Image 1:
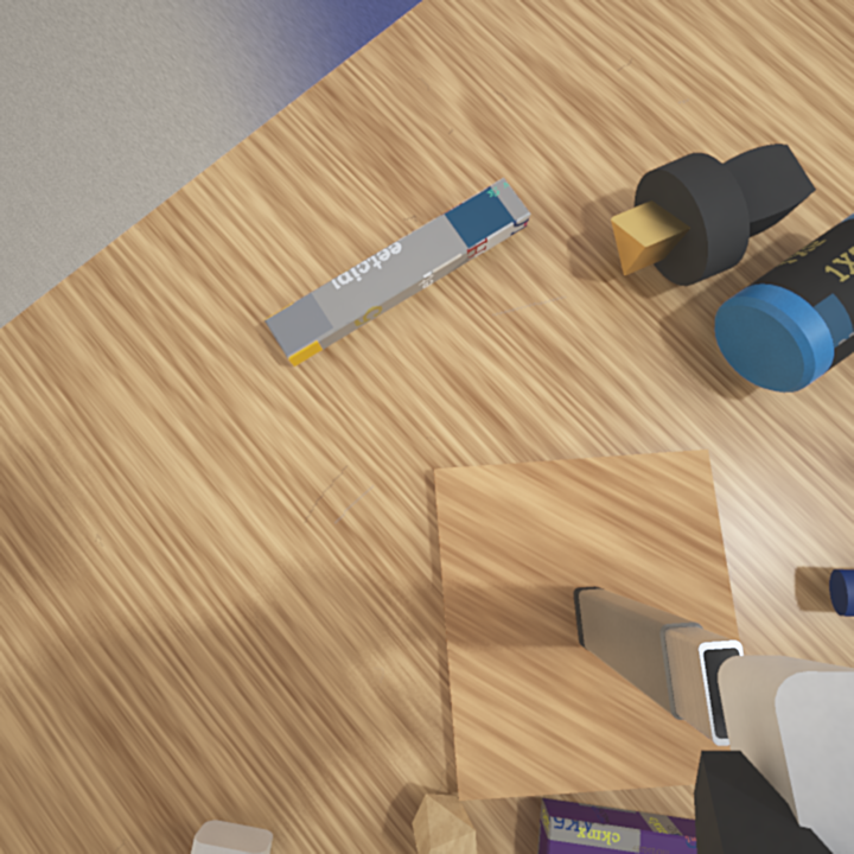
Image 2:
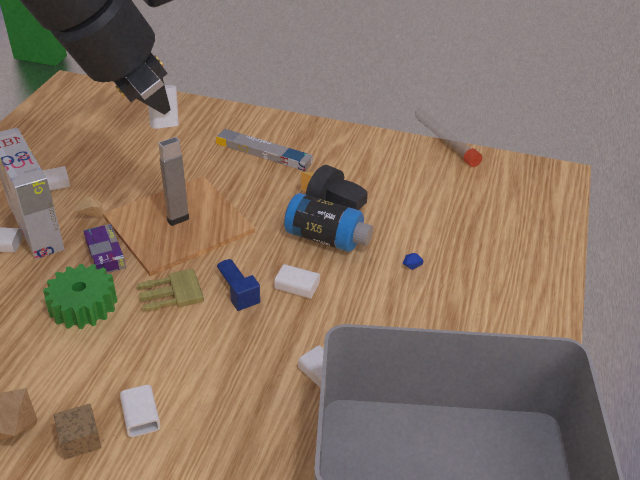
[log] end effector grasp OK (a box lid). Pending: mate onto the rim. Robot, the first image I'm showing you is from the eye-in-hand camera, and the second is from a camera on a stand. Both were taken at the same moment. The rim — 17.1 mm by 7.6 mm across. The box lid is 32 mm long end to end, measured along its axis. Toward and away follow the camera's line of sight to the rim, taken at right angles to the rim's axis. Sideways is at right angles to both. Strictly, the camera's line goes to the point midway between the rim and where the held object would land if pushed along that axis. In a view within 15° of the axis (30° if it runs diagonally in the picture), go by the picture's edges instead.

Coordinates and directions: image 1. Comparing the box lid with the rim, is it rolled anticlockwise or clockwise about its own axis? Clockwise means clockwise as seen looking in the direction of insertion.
clockwise

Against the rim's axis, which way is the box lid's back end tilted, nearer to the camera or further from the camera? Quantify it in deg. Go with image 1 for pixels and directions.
nearer, 19 degrees

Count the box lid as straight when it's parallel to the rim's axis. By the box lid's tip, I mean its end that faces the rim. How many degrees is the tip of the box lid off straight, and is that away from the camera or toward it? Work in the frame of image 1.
19°, away from the camera

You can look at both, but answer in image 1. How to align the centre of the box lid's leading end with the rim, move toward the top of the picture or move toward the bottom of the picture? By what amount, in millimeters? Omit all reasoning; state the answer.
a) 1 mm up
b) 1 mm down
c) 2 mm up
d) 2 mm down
c

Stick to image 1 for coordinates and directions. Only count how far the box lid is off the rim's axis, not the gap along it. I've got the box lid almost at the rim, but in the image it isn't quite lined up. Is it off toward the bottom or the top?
bottom

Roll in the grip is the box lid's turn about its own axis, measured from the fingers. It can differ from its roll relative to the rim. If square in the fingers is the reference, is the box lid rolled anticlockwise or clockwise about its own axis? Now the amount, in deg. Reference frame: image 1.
anticlockwise, 1 degree
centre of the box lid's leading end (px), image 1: [776, 737]
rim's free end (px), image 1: [727, 692]
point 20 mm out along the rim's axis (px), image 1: [802, 734]
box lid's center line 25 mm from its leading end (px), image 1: [841, 780]
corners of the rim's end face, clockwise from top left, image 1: [698, 643], [740, 640], [757, 743], [714, 746]
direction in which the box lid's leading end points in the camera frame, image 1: [0.30, 0.32, 0.90]
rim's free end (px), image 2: [169, 141]
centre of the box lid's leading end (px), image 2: [164, 125]
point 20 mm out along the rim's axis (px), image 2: [166, 121]
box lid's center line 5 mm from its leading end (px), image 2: [164, 119]
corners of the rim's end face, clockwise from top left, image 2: [157, 142], [175, 136], [180, 140], [161, 146]
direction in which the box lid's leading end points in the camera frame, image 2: [-0.01, 0.93, 0.37]
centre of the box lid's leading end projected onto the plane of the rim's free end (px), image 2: [166, 141]
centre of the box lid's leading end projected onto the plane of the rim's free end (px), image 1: [721, 704]

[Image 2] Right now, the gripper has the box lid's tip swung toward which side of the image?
Left

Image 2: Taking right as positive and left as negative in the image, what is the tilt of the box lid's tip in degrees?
-3°
